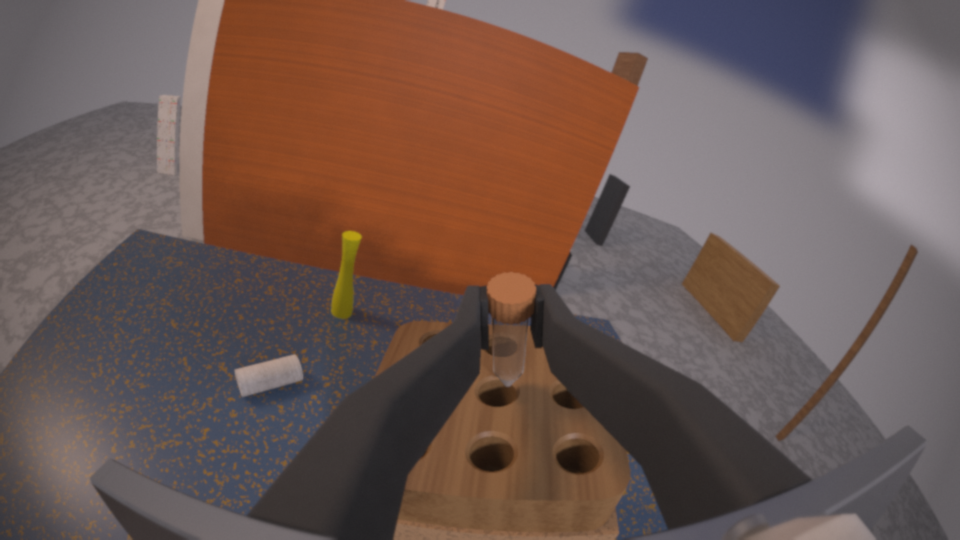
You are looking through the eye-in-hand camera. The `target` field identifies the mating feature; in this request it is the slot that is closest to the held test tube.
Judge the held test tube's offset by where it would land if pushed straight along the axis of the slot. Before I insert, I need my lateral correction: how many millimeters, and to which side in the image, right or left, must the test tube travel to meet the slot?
4.0 mm, left
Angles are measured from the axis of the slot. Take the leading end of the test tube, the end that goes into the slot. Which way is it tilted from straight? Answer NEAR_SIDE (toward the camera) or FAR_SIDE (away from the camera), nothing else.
FAR_SIDE
